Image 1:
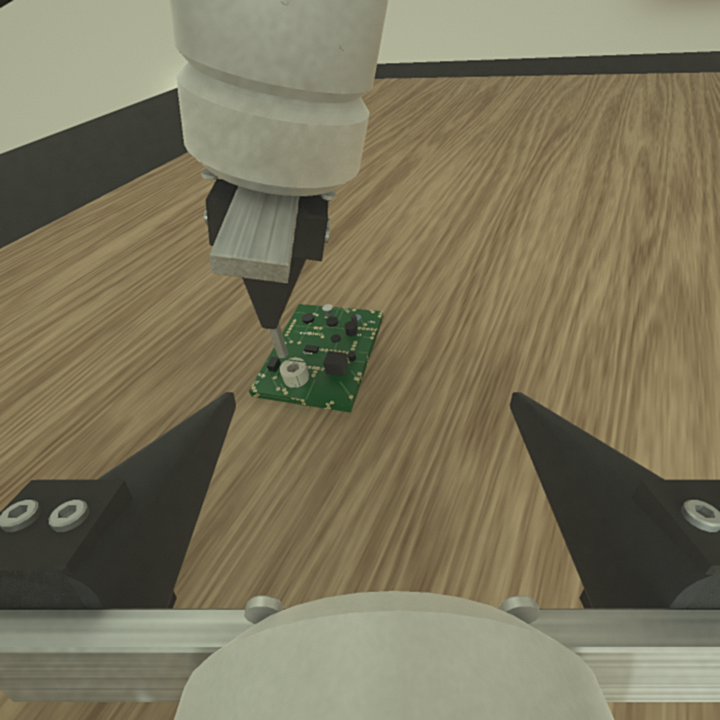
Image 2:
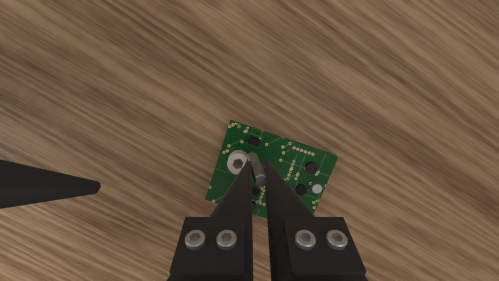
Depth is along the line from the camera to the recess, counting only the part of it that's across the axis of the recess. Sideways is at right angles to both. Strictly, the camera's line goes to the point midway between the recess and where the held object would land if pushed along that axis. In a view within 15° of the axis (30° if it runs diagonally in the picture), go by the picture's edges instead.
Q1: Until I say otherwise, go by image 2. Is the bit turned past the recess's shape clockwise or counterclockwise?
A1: counterclockwise
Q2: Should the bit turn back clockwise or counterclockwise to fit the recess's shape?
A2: clockwise
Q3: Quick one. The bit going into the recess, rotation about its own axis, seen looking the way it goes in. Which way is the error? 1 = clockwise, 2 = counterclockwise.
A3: 2
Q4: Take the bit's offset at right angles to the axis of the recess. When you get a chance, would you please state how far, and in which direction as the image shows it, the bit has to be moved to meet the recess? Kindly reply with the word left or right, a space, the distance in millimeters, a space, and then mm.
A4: left 7.8 mm
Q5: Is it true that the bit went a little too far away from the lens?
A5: No
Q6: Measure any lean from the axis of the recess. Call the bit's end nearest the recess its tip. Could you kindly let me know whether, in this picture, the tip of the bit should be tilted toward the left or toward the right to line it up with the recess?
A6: The tip should be tilted toward the right.
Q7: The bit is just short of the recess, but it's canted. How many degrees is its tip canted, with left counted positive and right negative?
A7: +6.2°
